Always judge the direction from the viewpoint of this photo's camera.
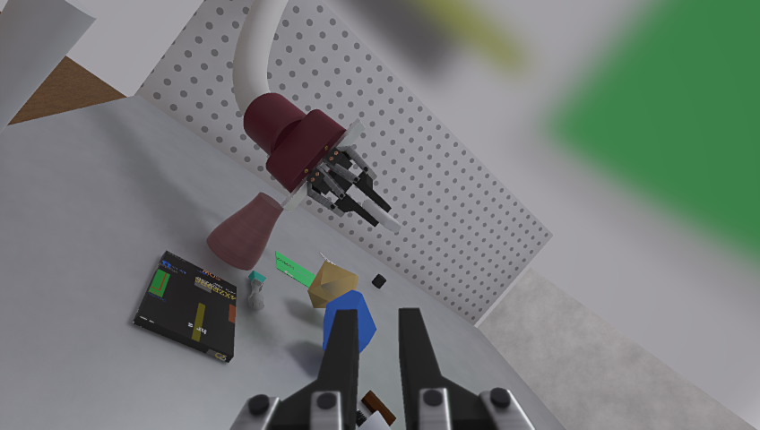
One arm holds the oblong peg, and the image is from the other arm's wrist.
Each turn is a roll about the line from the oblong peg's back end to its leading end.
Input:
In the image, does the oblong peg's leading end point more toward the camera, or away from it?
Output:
Toward
